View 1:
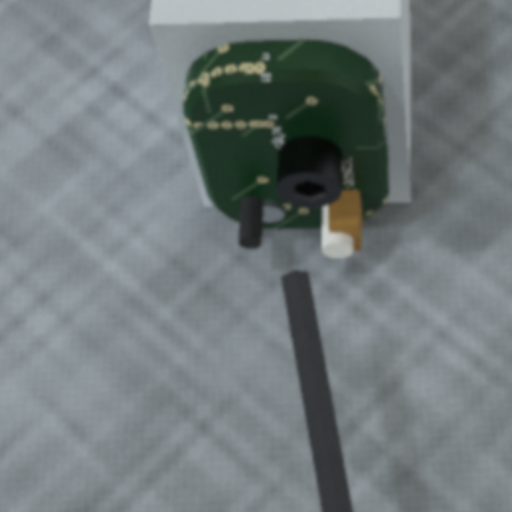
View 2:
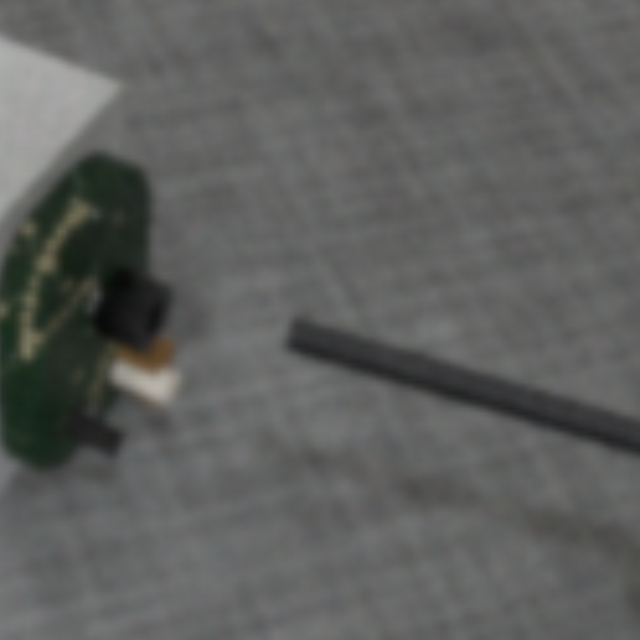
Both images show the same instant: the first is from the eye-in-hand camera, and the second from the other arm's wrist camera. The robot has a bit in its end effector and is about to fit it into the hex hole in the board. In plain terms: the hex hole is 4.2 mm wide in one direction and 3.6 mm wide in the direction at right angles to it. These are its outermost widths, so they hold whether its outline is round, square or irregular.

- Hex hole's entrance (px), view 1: (309, 190)
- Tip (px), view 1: (294, 276)
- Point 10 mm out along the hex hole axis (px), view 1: (306, 260)
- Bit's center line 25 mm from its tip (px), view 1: (332, 483)
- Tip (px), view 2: (289, 333)
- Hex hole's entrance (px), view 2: (155, 319)
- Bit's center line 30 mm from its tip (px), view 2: (568, 417)
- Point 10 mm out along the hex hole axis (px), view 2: (236, 354)
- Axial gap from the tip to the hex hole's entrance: 15.8 mm
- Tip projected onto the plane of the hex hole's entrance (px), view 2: (155, 276)
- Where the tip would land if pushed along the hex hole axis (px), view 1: (299, 160)
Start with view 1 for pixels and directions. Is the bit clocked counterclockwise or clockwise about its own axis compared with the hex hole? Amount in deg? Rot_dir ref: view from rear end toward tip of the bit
Unclear from this view: somewhere between 7 deg clockwise and 22 deg counterclockwise. I'd look again from closer, or from another side.
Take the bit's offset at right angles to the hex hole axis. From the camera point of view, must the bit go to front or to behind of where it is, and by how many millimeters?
To behind, 6.8 mm
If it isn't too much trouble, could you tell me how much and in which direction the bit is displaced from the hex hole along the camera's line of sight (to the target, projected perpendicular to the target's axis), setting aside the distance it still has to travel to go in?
6.8 mm toward the camera
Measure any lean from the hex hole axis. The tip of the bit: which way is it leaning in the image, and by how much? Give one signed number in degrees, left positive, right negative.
11°
